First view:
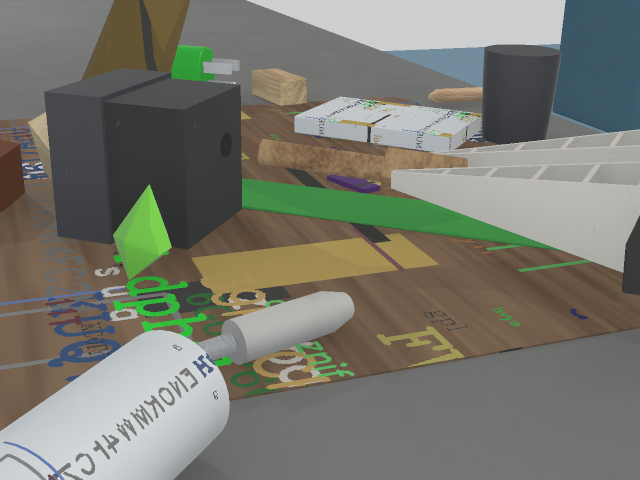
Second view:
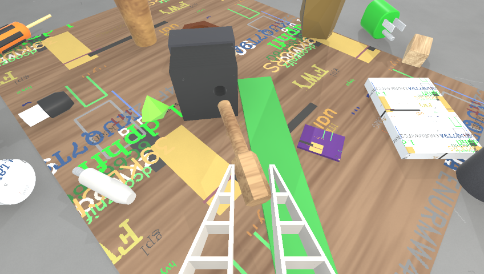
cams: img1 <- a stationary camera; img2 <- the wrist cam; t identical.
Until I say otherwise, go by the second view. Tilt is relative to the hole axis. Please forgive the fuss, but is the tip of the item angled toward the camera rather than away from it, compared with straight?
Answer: Yes

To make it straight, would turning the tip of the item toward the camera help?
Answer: No

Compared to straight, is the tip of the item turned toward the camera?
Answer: Yes

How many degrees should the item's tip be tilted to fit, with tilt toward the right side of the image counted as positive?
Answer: 11°

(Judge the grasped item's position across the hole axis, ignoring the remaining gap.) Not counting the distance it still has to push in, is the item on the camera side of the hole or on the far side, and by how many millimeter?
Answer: On the far side, 1.3 mm.

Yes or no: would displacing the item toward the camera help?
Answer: Yes

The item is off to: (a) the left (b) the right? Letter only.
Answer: b

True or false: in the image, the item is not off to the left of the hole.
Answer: True

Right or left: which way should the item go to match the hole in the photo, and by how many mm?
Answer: Left, 1.5 mm
